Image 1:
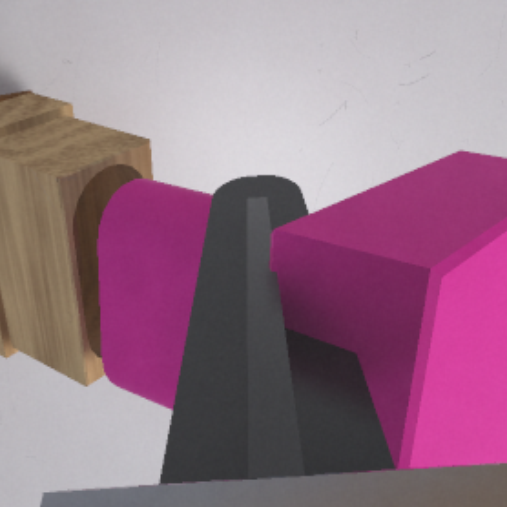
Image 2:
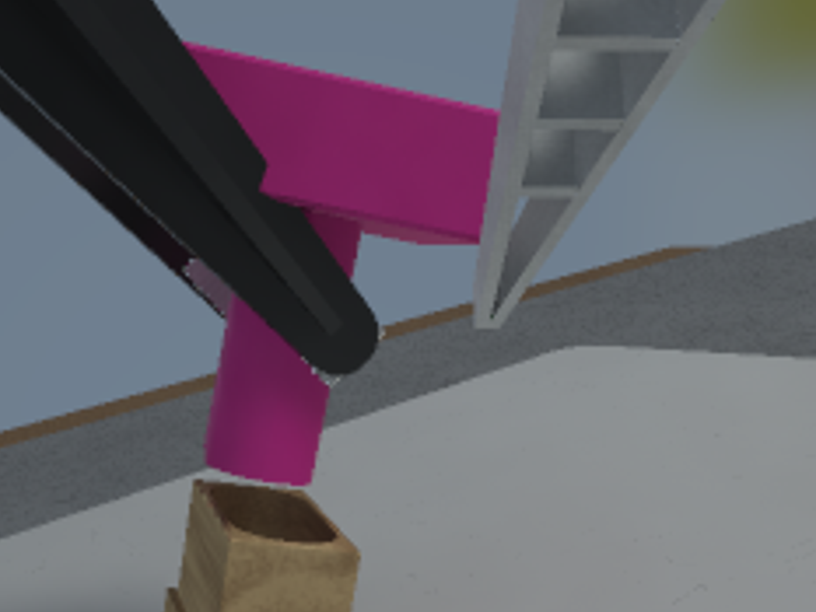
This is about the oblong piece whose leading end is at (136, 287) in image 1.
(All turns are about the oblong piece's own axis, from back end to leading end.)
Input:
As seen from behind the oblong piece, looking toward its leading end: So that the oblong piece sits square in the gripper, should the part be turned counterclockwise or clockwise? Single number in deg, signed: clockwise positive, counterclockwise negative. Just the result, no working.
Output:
-15
